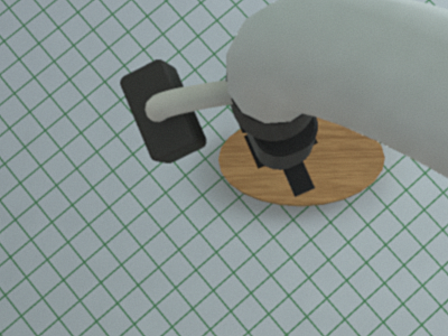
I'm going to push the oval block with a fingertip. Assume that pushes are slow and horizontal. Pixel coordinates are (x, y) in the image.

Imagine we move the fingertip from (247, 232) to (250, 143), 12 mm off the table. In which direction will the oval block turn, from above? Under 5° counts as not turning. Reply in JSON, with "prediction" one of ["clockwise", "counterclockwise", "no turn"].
{"prediction": "clockwise"}
